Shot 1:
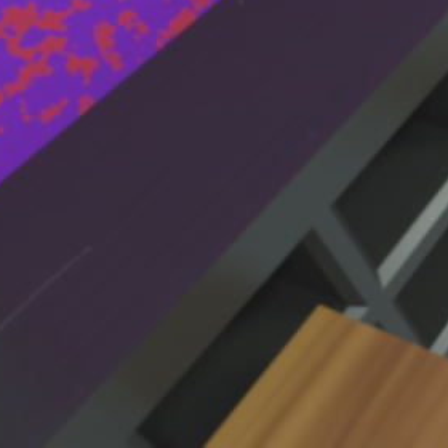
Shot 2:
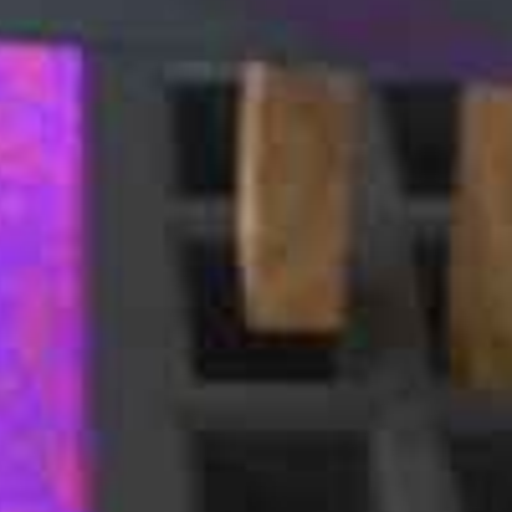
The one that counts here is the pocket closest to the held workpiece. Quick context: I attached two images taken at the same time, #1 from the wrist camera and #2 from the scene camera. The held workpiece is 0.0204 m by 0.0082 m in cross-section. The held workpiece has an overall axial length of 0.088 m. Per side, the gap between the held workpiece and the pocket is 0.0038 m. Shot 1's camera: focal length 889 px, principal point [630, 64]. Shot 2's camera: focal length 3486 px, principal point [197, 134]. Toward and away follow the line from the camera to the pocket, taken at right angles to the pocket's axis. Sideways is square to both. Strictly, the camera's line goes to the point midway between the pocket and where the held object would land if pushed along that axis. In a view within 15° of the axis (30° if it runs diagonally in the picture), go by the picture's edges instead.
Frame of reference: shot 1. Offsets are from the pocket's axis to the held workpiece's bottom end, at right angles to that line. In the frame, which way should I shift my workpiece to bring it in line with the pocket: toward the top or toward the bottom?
top
